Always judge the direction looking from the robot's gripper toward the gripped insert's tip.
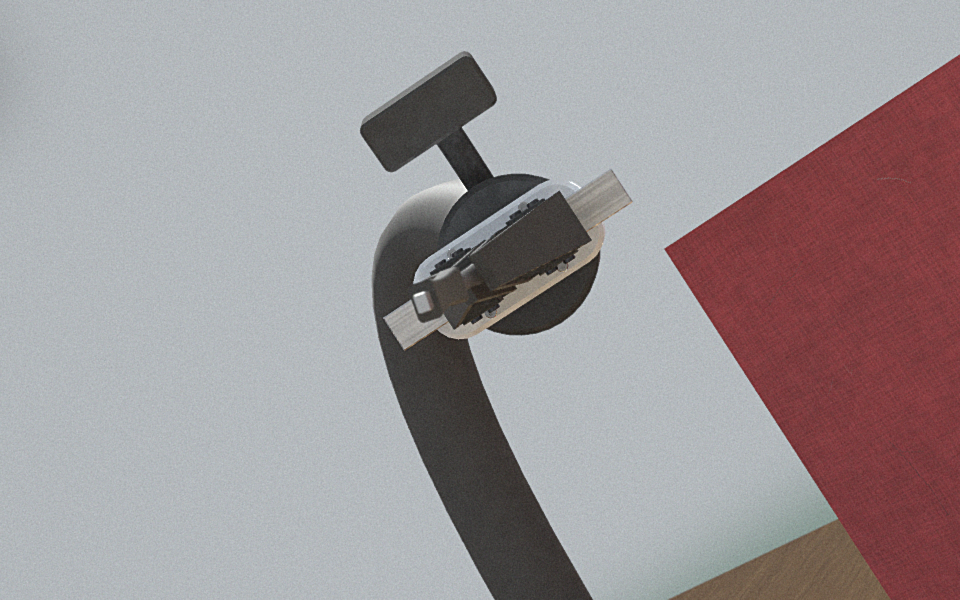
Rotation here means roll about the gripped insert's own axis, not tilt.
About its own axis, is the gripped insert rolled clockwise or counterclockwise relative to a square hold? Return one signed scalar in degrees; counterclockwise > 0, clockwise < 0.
14
